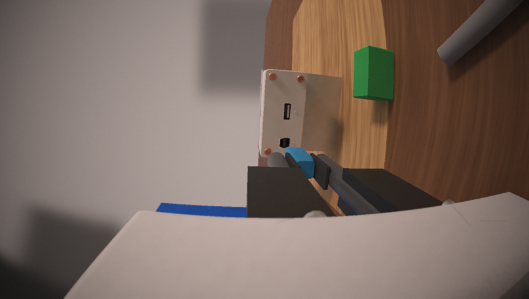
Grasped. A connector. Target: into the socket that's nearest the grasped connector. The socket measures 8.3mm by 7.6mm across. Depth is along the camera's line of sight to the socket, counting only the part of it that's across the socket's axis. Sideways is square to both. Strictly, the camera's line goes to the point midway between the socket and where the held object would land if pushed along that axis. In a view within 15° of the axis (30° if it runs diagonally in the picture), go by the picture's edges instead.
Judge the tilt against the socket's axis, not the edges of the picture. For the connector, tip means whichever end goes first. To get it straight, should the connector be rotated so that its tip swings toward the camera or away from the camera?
Toward the camera
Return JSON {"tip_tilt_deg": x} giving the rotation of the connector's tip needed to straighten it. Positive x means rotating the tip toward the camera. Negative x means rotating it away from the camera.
{"tip_tilt_deg": 6}
